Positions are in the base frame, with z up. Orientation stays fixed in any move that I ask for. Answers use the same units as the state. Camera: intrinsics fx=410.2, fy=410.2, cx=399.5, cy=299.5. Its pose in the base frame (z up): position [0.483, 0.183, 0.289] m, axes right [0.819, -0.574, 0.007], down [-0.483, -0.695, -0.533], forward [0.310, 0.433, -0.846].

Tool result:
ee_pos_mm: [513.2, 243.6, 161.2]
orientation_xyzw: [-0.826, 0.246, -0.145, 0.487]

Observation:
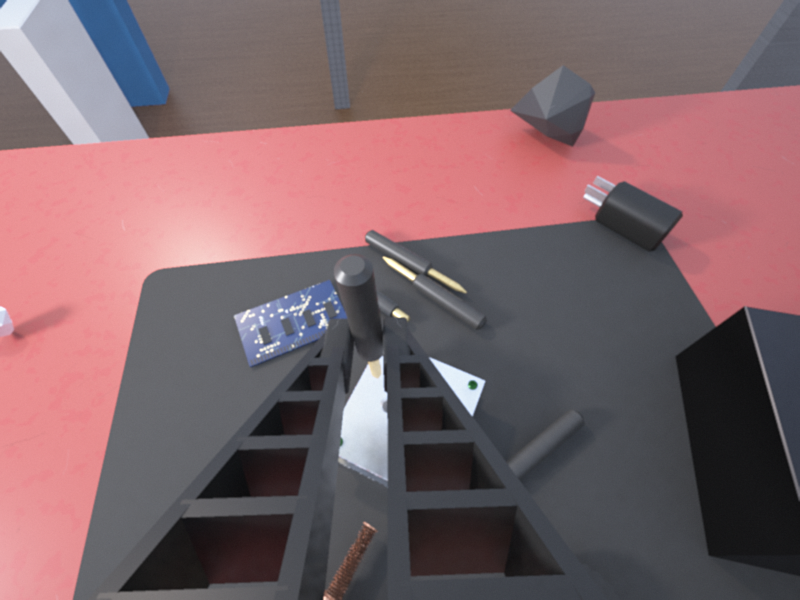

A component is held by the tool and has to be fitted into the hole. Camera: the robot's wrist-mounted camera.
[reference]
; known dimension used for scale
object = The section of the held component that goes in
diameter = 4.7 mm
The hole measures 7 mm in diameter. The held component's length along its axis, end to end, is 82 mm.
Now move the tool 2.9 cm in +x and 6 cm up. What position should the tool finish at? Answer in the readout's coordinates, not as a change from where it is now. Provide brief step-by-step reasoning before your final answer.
Now at [513.2, 243.6, 161.2]
Move by [29.0, 0.0, 60.0]
x: 513.2 + 29.0 = 542.2
y: 243.6 + 0.0 = 243.6
z: 161.2 + 60.0 = 221.2
So: [542.2, 243.6, 221.2]
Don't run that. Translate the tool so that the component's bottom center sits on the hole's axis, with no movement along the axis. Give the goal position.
[516.6, 241.2, 161.2]
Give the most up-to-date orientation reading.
[-0.826, 0.246, -0.145, 0.487]
